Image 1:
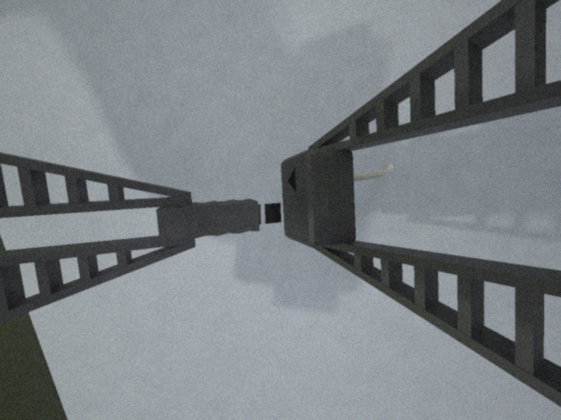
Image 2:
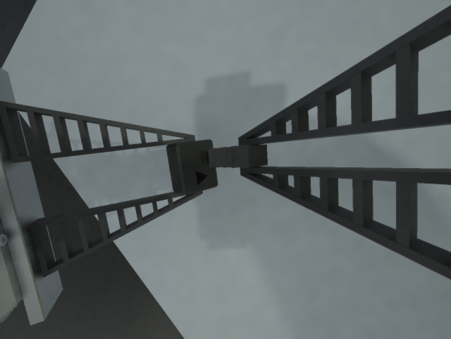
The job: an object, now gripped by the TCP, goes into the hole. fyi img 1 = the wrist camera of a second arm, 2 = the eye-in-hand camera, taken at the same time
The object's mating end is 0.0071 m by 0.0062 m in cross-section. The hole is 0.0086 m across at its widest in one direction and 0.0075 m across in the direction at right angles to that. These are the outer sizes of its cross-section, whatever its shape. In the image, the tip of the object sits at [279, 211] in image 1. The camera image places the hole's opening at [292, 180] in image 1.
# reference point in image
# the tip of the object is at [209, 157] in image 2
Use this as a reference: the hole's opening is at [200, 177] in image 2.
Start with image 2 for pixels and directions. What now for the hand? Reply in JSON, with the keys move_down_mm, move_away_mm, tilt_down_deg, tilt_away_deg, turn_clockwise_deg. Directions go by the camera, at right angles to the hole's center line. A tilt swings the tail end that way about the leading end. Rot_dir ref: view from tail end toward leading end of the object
{"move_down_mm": 11.8, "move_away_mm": -3.5, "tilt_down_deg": 1, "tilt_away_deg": 0, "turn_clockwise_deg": -5}
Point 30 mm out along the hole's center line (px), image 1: [200, 183]
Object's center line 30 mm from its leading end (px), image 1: [191, 219]
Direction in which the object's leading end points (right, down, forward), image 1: [0.95, -0.08, 0.32]
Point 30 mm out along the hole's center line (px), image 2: [231, 181]
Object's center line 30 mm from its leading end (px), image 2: [243, 156]
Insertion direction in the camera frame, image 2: [-0.59, -0.03, 0.81]
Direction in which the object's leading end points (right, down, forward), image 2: [-0.60, -0.02, 0.80]
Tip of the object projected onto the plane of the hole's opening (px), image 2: [206, 157]
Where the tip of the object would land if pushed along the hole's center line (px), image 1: [288, 211]
